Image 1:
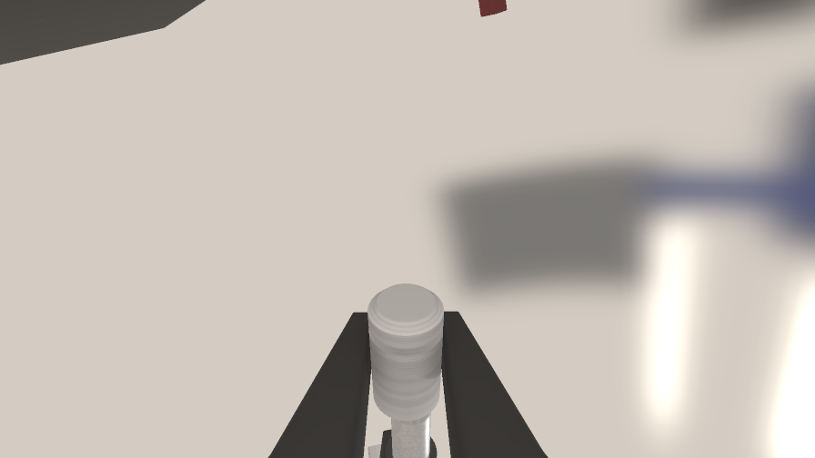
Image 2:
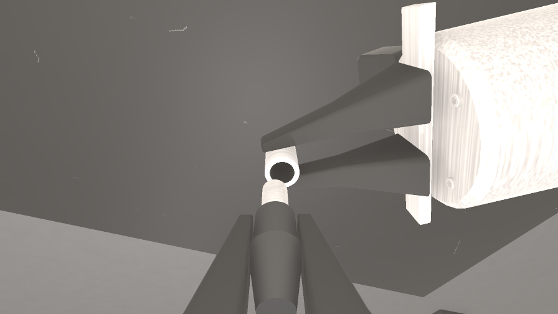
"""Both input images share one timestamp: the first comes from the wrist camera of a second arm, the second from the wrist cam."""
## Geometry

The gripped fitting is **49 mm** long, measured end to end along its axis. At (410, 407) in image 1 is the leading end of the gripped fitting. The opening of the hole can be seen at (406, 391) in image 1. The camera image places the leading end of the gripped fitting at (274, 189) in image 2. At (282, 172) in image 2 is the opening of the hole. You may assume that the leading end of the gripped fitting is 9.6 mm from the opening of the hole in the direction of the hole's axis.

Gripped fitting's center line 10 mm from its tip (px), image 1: (410, 434)
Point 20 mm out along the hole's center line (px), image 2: (283, 202)
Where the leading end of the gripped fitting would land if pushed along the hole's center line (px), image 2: (274, 176)
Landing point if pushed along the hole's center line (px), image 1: (410, 378)
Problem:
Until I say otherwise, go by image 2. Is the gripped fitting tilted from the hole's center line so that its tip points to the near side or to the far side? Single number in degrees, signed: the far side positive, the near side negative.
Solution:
0
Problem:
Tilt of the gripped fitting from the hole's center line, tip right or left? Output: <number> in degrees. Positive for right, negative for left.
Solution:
0
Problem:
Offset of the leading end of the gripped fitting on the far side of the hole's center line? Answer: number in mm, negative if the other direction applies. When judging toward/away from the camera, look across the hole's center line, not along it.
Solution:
1.5
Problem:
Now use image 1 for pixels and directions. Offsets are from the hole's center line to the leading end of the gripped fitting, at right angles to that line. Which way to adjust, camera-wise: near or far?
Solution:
Near.
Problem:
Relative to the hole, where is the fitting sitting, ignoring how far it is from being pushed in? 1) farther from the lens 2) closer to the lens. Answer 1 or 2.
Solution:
1
